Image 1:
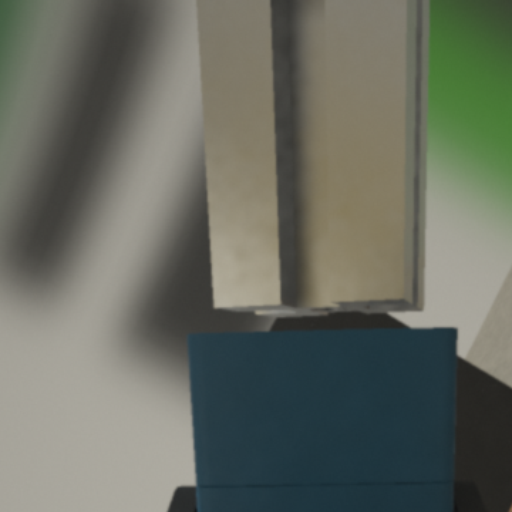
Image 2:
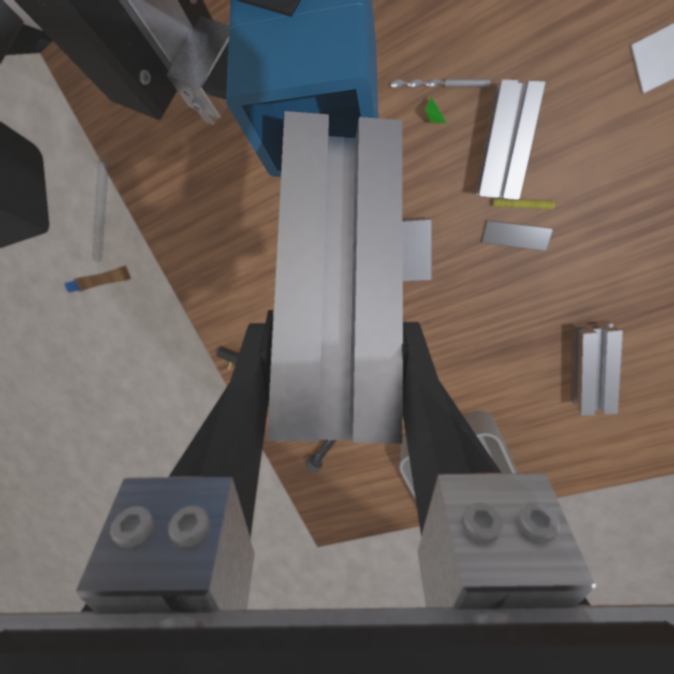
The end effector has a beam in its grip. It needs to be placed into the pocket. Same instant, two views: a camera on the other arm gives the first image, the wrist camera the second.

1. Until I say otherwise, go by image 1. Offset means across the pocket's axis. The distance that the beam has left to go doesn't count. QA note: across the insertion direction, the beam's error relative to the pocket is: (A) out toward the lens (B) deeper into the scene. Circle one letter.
B
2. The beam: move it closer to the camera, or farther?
Closer
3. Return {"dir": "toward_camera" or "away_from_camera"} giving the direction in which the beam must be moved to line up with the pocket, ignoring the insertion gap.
{"dir": "toward_camera"}
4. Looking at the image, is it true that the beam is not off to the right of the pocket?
No
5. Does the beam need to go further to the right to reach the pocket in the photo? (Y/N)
N
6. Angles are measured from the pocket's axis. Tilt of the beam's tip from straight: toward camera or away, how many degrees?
Away, 2°
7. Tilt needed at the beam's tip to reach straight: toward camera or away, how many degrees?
Toward, 2°
